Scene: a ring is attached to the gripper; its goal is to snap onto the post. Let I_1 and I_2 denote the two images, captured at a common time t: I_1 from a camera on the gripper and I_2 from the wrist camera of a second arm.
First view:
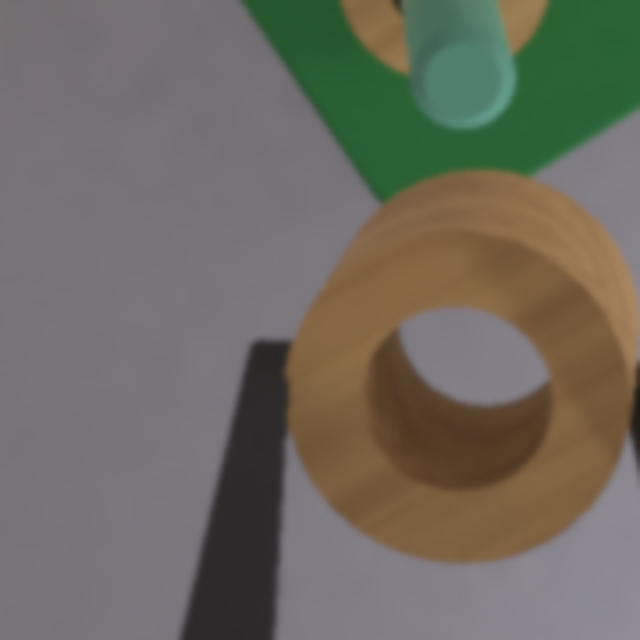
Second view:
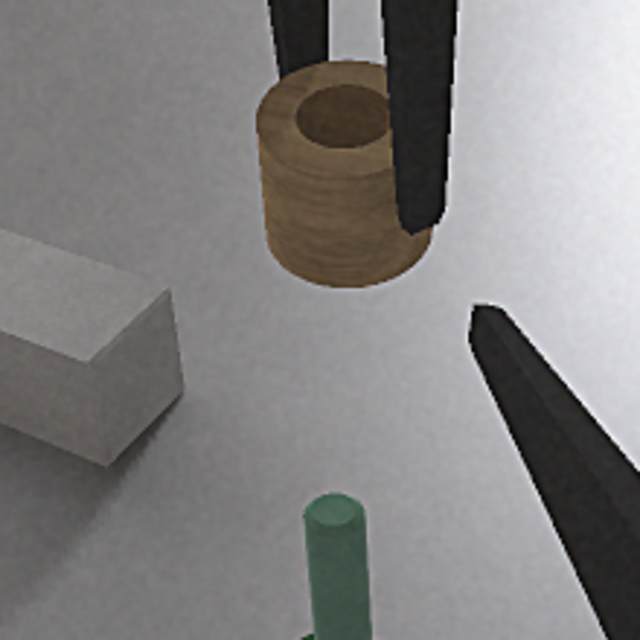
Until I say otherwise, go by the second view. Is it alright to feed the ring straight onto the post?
Not yet. Swing the ring's rear end 9° further from the camera, pivoting on its leading end. Move the ring 0.0037 m to the left and 0.0020 m nearer to the camera. Then guide it straight on.
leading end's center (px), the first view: [484, 322]
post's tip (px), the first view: [463, 80]
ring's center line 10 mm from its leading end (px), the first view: [467, 370]
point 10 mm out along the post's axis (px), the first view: [469, 117]
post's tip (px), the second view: [333, 509]
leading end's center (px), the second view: [349, 230]
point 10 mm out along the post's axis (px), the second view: [329, 447]
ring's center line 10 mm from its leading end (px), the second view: [346, 158]
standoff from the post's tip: 0.0388 m
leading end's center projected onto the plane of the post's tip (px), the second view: [363, 495]
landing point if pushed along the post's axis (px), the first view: [456, 138]
